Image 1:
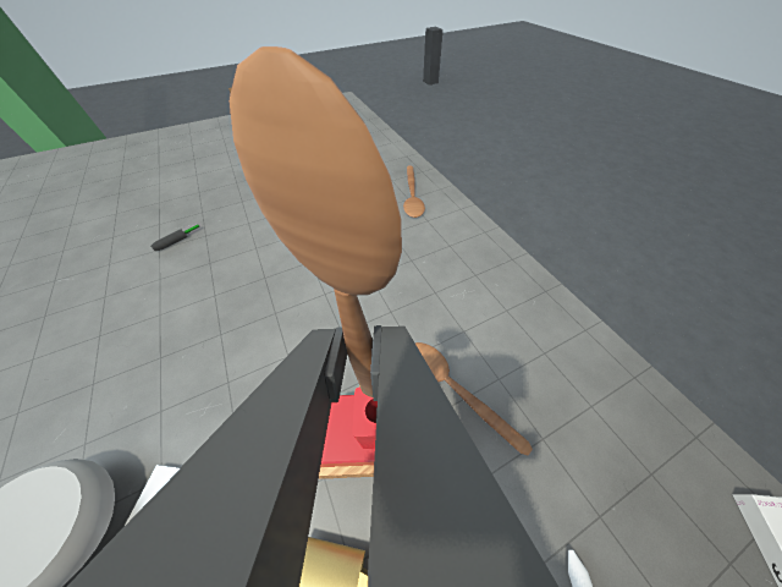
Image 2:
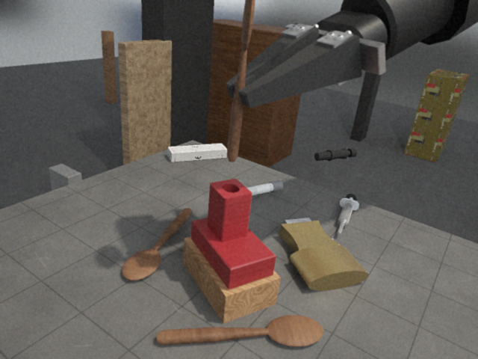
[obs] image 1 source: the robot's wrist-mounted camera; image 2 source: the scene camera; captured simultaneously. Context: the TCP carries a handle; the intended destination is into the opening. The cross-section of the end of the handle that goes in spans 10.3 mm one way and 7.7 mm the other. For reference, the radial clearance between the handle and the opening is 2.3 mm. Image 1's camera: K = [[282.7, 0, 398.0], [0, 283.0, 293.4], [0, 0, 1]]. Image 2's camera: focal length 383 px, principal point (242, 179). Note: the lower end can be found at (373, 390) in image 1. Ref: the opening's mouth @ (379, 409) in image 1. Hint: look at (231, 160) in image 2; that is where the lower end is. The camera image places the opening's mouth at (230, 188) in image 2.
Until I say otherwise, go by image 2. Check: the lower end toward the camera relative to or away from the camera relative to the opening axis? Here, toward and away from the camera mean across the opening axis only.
toward
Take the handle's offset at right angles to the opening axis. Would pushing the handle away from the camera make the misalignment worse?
No
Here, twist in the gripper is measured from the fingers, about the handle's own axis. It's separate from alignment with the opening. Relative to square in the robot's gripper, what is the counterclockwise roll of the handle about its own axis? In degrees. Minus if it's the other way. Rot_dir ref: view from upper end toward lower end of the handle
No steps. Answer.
-26
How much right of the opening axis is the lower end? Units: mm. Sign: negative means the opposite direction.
-1.3
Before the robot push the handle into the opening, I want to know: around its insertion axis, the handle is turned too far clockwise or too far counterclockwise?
Too far clockwise
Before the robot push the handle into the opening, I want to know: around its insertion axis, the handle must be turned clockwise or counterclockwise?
Counterclockwise
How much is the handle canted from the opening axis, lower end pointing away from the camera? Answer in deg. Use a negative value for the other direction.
-1
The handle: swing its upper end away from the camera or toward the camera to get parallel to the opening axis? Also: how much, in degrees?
toward, 1 deg
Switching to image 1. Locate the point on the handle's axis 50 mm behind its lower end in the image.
(359, 340)
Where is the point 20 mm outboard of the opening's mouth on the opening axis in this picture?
(376, 398)
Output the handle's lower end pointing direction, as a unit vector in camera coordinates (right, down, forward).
[0.01, 0.57, 0.82]
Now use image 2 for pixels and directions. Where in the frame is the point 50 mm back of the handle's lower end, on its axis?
(239, 91)
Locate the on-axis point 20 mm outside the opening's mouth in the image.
(233, 163)
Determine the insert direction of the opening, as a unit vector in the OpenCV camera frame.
[-0.09, 0.89, 0.44]
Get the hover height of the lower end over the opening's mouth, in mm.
23.7 mm
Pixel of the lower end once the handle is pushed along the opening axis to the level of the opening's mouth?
(228, 189)
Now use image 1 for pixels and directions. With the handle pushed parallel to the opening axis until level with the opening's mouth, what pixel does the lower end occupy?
(377, 405)
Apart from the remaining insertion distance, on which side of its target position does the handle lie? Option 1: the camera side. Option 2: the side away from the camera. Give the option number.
2
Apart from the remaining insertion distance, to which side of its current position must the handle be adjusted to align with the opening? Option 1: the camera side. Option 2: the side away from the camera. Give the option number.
1
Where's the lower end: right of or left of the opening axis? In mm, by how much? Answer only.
left, 0.7 mm
